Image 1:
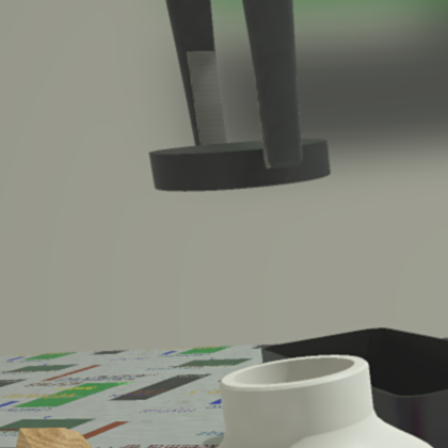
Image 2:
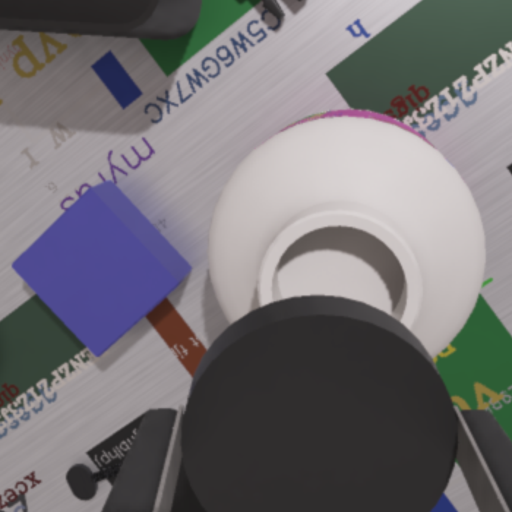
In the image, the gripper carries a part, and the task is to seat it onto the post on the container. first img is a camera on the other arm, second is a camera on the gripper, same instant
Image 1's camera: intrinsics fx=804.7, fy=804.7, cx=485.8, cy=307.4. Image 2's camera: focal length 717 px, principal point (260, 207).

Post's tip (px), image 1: (294, 370)
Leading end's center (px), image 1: (245, 180)
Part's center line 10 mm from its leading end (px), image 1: (240, 149)
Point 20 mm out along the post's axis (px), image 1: (287, 312)
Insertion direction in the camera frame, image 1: [0.09, 0.99, 0.13]
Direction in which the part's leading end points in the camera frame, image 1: [0.06, 0.96, 0.26]
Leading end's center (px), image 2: (315, 415)
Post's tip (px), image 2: (338, 291)
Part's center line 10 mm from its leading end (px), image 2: (318, 441)
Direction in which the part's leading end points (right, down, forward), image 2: [0.01, -0.24, 0.97]
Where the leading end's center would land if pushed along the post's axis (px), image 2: (329, 316)
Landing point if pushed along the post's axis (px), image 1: (269, 373)
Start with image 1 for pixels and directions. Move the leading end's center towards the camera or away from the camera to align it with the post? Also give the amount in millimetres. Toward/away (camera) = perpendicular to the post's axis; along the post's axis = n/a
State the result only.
0 mm
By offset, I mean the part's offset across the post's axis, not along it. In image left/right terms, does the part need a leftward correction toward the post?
No
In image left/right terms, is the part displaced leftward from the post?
Yes
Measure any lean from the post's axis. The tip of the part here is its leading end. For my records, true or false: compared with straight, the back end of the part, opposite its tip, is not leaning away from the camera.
True
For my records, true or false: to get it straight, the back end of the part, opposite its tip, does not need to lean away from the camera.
False
